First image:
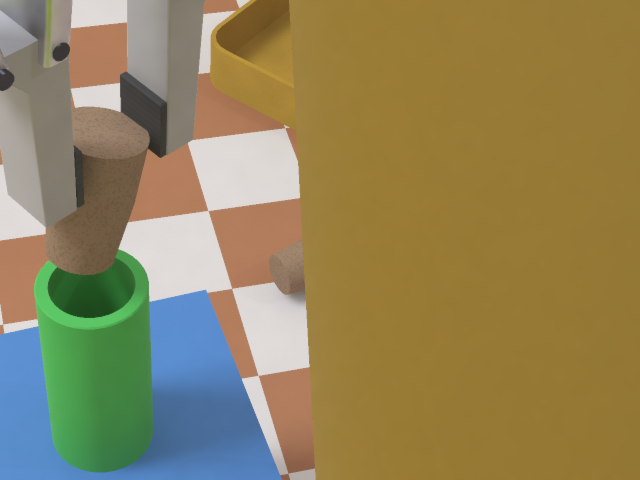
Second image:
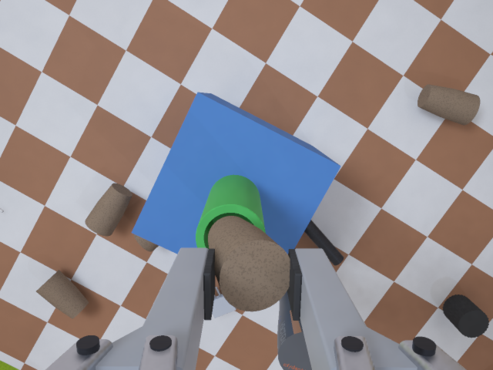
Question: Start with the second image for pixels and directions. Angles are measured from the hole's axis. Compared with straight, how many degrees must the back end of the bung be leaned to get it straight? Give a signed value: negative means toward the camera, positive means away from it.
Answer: +2°
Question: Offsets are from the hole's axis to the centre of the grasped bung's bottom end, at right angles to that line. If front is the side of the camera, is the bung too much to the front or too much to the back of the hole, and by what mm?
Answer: Too much to the front, 4.0 mm.
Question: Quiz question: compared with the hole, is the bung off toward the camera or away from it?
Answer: Toward it
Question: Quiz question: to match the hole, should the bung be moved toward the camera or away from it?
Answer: Away from it
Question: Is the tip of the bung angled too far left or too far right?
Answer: Too far left
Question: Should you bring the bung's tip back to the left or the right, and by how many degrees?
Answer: The right, 15°
